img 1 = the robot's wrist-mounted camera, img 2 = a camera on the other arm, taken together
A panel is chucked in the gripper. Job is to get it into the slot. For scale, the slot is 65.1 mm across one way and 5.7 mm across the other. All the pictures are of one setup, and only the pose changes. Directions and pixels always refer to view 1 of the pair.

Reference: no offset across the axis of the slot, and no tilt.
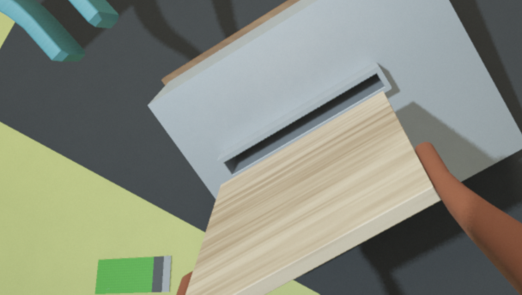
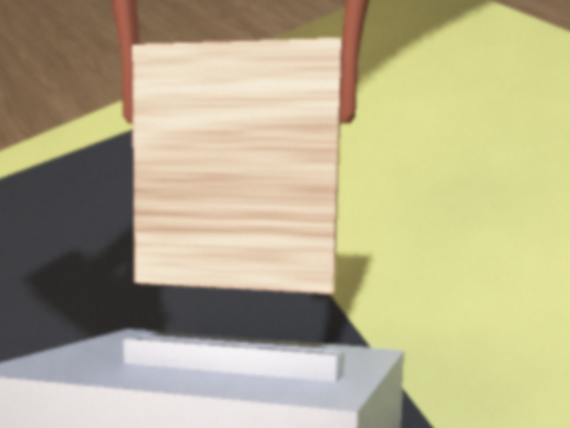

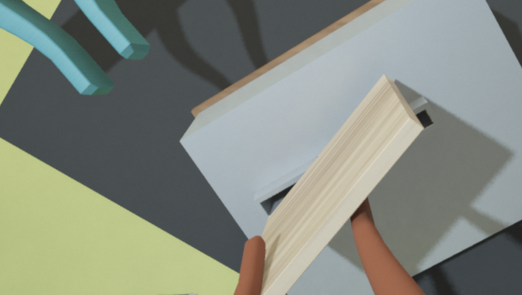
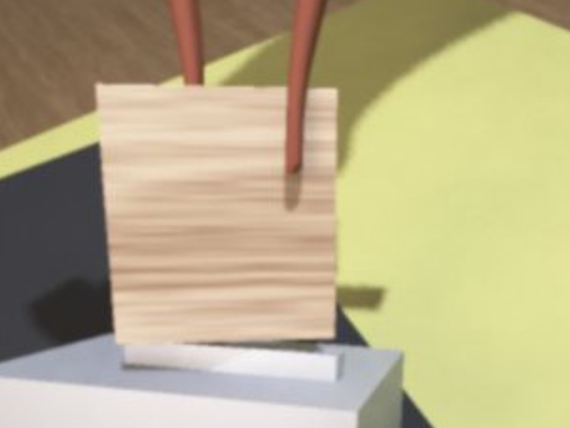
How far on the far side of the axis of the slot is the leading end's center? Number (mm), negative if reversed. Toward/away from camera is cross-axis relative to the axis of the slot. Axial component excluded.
-6
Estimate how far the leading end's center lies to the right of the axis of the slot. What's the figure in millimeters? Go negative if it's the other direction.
-5
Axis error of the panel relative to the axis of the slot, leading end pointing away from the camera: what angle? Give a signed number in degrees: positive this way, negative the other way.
6
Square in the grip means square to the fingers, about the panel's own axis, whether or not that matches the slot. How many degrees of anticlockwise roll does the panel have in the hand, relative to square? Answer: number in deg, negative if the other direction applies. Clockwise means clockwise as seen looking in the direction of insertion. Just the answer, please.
21

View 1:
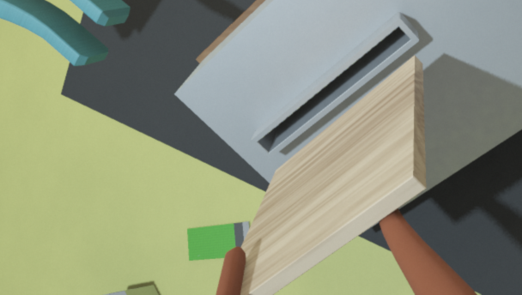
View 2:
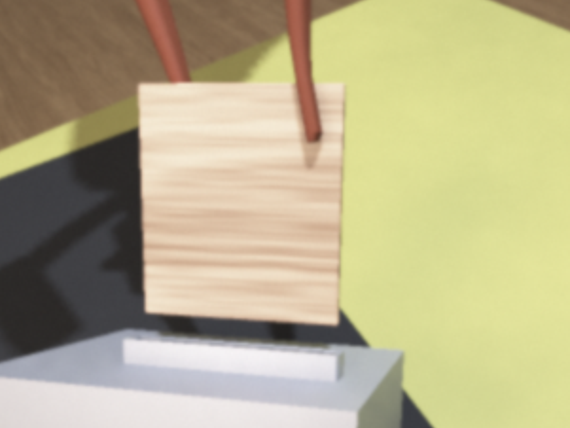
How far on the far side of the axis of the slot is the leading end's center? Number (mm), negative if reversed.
4
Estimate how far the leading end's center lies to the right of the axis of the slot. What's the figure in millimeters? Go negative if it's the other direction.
7
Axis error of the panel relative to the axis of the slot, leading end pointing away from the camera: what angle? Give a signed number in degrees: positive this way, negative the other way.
2
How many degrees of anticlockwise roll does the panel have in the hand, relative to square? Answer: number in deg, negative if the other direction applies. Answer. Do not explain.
13

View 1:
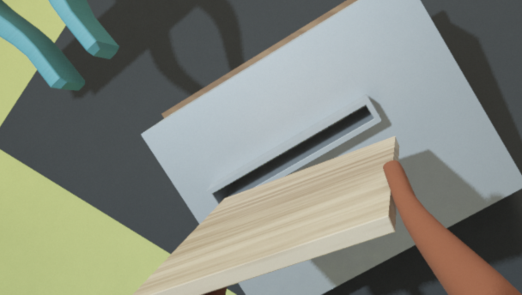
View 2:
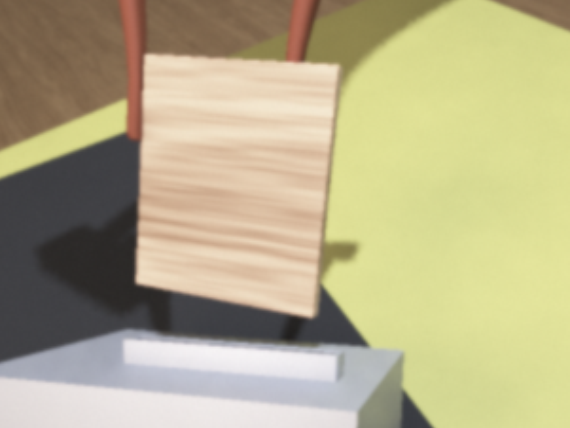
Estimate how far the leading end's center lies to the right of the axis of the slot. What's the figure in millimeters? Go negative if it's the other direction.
7
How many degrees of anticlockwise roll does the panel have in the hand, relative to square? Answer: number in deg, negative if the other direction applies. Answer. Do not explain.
-8

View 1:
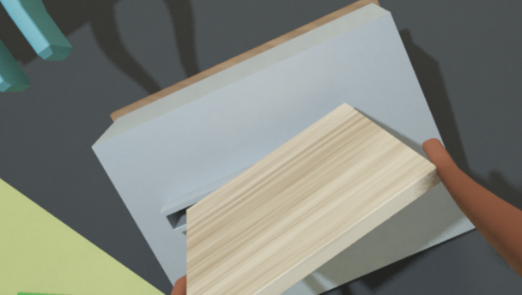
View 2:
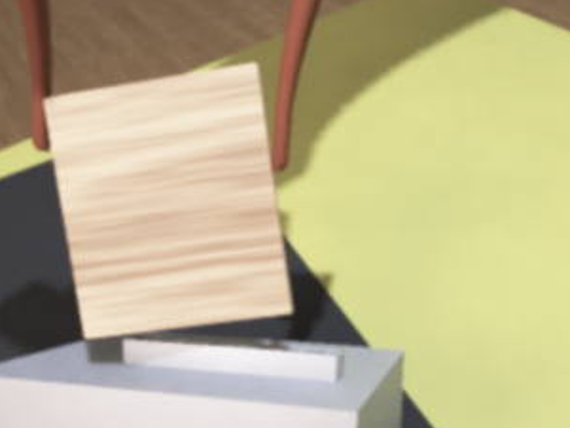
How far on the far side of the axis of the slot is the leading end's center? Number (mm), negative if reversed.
-13
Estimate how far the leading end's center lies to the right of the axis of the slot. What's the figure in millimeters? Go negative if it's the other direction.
5
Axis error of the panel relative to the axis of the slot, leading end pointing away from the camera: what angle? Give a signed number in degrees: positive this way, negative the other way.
5
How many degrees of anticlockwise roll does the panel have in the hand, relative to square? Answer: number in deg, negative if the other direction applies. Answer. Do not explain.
0

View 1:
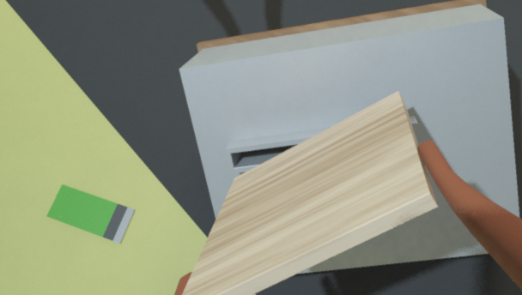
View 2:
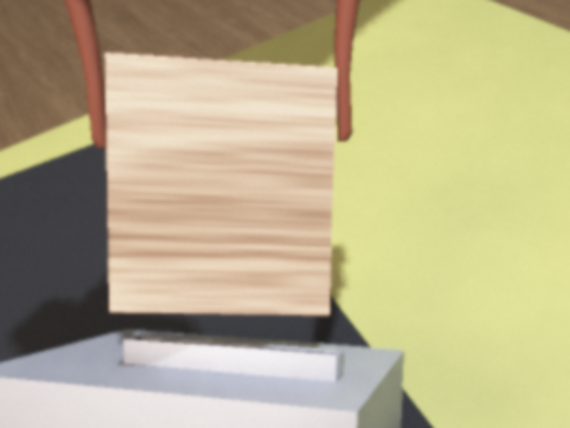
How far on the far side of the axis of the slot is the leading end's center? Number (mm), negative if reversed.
-7
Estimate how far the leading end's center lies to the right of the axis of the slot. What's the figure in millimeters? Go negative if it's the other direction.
-2
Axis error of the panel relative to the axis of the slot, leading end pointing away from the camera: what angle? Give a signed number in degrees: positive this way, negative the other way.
0
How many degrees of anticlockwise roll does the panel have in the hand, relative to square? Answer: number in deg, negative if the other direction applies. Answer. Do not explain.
-1
